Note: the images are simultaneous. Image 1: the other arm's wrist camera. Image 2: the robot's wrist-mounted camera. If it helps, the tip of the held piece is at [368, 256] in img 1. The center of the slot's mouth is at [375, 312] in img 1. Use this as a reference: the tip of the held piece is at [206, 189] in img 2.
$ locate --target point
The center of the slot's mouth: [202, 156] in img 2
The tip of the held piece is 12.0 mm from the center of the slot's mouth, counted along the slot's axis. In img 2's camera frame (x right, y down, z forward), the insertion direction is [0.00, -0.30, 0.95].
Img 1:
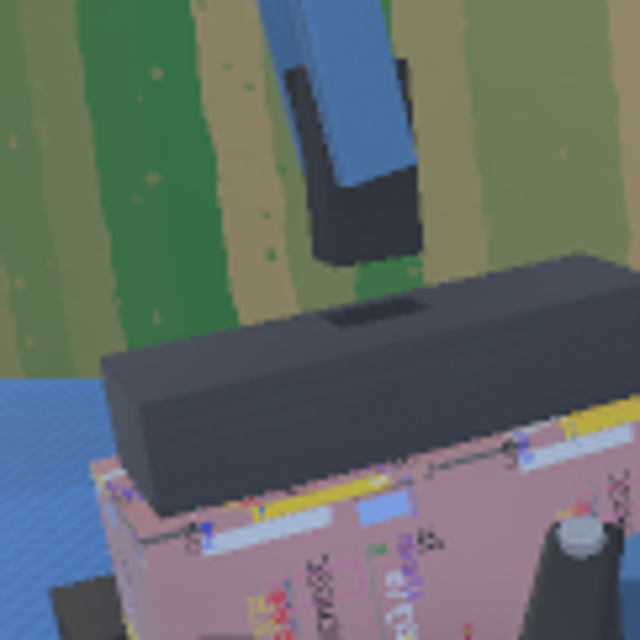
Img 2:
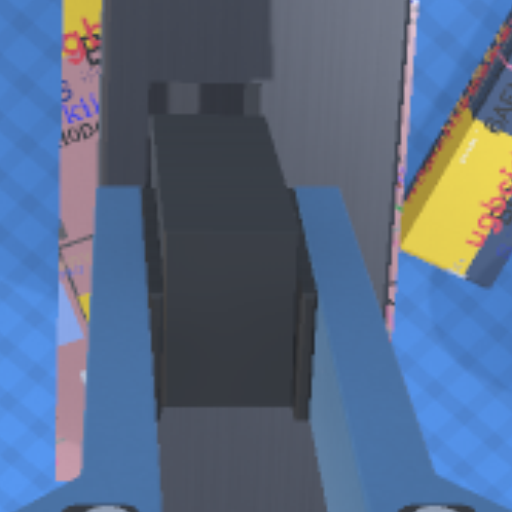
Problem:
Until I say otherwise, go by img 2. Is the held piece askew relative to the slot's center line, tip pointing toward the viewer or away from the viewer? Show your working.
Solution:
If it were straight, the held piece would be seen about 22° from end-on
It's seen about 20° from end-on
Its rear end leans 22 - 20 = 2° toward the viewer, so its tip points away from the viewer
Answer: away
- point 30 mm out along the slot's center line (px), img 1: [356, 171]
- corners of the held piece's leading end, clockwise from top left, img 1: [312, 258], [399, 244], [424, 253], [335, 268]
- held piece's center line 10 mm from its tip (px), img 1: [363, 208]
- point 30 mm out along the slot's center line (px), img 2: [218, 249]
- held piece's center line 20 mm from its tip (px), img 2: [217, 248]
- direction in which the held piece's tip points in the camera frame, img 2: [0.01, -0.26, 0.96]
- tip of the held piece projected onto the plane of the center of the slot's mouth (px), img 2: [200, 155]
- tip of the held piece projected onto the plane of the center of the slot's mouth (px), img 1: [376, 311]

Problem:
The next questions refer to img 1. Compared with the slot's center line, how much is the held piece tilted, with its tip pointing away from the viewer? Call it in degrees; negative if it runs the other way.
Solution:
-1
